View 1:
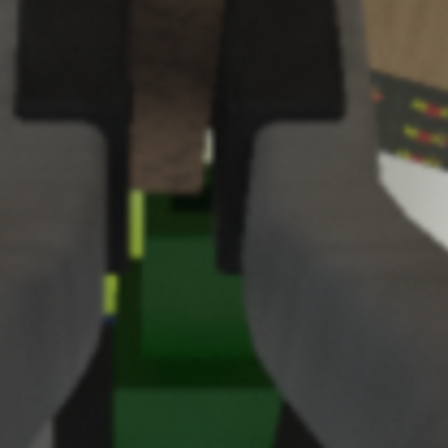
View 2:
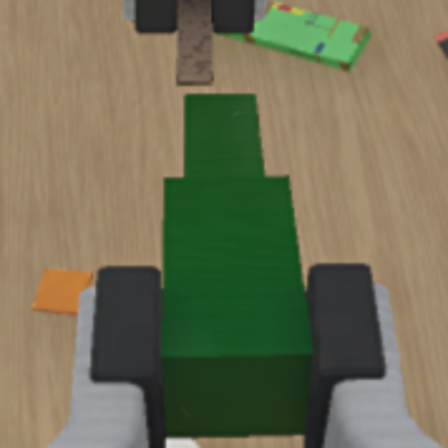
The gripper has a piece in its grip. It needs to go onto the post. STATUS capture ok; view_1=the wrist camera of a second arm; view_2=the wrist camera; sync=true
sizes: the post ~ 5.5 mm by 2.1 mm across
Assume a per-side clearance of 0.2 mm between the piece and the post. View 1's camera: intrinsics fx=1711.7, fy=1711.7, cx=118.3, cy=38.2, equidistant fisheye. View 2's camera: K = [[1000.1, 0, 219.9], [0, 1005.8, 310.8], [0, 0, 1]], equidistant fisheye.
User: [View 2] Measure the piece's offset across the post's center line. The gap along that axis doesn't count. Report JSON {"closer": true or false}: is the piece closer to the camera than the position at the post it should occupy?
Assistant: {"closer": false}
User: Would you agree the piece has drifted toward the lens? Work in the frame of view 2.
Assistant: No
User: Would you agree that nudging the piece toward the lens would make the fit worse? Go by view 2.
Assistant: No
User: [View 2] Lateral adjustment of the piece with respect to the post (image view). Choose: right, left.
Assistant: Left
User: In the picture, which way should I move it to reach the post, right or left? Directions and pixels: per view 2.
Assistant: left
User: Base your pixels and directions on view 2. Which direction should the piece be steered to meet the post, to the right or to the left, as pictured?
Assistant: It should be steered to the left.
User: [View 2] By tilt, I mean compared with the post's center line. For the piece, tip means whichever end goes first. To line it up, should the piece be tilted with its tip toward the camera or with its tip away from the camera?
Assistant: Tilt it 8.6° with its tip toward the camera.
